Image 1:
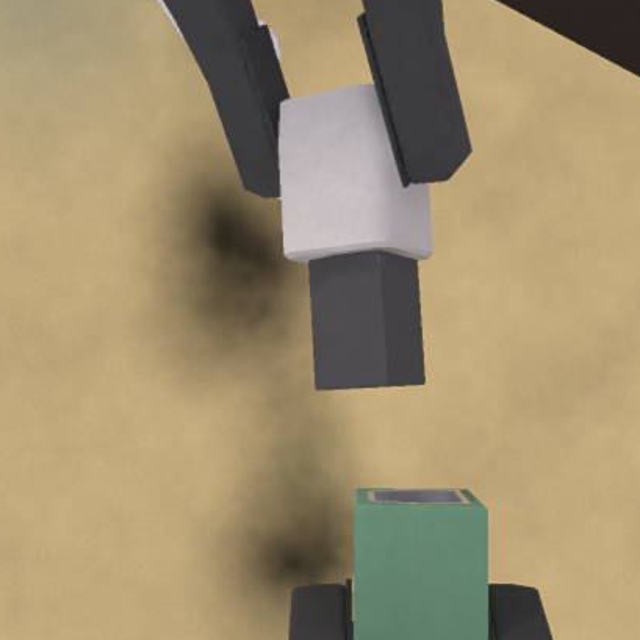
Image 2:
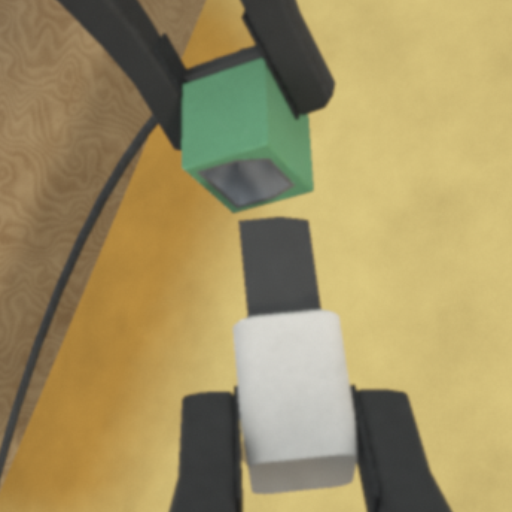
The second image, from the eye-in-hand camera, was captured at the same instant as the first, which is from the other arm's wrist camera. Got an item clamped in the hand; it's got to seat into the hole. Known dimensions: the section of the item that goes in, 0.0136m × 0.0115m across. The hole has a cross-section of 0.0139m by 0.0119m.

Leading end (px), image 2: (274, 235)
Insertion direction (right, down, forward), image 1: [-0.01, 1.00, -0.08]
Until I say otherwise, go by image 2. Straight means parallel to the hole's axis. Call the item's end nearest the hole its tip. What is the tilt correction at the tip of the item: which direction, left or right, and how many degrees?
Right, 4°
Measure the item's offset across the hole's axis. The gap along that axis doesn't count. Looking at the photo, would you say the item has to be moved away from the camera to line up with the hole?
Yes
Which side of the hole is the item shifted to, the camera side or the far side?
The camera side, 7 mm.
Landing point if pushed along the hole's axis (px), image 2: (271, 159)
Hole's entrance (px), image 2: (249, 181)
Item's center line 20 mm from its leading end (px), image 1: (360, 243)
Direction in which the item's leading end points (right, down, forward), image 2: [-0.09, -0.83, 0.55]
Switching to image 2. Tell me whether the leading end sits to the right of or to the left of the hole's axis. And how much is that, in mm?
4 mm right
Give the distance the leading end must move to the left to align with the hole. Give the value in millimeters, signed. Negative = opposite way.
+4
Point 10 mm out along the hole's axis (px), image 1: (416, 424)
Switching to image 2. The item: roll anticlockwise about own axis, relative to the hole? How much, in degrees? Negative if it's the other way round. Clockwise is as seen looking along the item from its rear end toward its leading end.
-25
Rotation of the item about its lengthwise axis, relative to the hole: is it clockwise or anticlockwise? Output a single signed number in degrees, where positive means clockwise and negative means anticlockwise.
+25
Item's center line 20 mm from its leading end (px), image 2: (287, 349)
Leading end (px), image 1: (368, 387)
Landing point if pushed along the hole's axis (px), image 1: (367, 500)
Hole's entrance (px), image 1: (416, 496)
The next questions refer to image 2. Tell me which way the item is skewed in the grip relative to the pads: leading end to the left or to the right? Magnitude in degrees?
4 degrees left
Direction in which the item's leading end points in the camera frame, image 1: [0.06, 0.99, -0.10]
